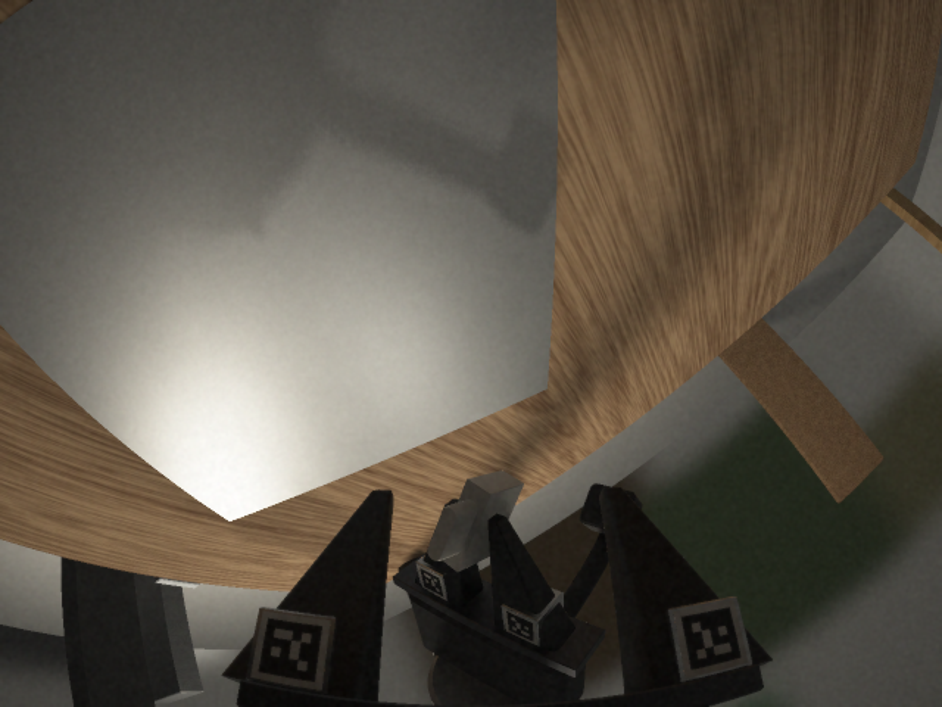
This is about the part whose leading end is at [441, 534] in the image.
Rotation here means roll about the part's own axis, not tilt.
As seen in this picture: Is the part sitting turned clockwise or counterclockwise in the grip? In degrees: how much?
16° clockwise
